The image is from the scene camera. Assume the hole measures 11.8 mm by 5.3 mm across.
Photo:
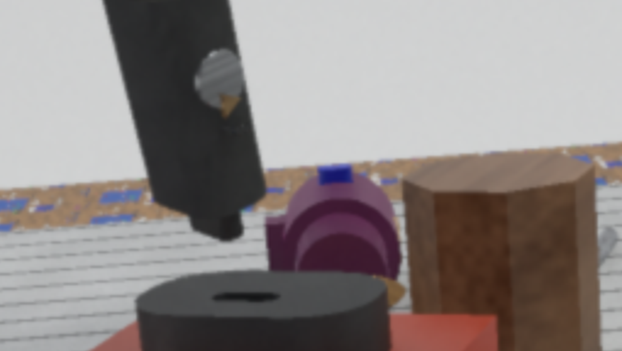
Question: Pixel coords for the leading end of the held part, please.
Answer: (217, 231)
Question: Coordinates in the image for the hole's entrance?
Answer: (246, 297)
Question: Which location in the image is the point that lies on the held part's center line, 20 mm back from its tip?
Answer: (190, 111)
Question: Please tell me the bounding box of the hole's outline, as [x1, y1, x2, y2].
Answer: [211, 292, 281, 301]
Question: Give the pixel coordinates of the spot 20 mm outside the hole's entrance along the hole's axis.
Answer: (232, 174)
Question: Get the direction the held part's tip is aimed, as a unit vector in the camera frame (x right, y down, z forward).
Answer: [0.13, 0.81, 0.57]
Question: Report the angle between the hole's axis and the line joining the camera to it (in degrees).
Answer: 75
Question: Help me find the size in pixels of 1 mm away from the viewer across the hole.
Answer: 1.6
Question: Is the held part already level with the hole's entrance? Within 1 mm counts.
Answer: No
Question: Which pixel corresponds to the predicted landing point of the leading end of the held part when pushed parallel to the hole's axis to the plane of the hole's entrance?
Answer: (226, 305)
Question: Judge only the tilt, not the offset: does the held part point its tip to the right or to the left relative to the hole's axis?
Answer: Right
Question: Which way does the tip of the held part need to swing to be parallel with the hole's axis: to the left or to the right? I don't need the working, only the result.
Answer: Left
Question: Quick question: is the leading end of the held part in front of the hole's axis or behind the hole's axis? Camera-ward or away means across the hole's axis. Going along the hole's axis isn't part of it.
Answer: In front
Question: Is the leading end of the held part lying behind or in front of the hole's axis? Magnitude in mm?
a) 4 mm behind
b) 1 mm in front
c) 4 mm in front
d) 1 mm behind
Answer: c
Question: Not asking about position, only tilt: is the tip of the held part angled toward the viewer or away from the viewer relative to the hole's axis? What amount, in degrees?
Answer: 11 degrees away
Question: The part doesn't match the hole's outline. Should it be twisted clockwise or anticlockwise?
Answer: anticlockwise
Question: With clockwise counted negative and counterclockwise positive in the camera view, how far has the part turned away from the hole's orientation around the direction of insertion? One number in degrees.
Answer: -30°
